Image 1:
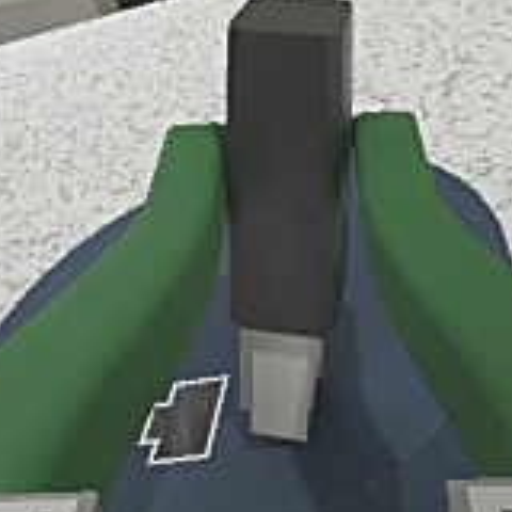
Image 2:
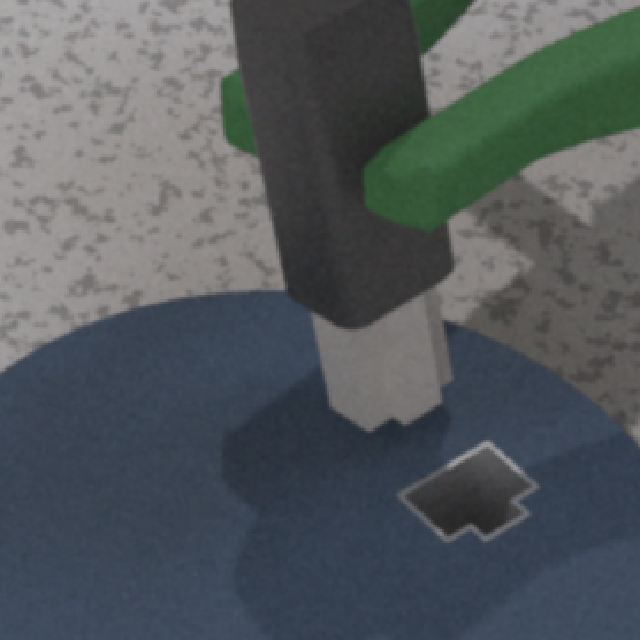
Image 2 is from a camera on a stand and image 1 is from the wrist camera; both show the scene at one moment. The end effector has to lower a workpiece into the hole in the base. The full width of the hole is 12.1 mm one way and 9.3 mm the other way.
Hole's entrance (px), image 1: [190, 418]
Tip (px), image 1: [288, 403]
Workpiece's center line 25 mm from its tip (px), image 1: [290, 220]
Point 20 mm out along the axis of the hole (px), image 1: [136, 291]
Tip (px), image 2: [391, 395]
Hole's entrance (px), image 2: [467, 491]
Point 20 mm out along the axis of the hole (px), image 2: [496, 363]
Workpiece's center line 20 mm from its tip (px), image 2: [363, 244]
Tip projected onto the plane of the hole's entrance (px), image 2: [390, 405]
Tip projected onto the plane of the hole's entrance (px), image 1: [292, 413]
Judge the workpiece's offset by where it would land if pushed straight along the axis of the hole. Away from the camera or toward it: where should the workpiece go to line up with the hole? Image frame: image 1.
Away from it
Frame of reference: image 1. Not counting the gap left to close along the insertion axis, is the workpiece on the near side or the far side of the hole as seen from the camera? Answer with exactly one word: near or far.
near
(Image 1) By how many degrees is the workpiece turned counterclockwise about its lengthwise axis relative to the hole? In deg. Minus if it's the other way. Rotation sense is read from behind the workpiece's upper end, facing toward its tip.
-2.3
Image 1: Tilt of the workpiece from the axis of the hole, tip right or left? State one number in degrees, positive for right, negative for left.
-18.0
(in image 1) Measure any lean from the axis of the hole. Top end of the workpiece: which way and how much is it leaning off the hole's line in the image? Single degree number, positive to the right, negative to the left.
18.0°
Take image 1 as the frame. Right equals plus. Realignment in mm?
-12.0 mm
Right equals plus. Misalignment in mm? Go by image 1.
12.0 mm
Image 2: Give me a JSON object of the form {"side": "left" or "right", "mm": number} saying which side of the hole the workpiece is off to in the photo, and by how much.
{"side": "left", "mm": 9.9}
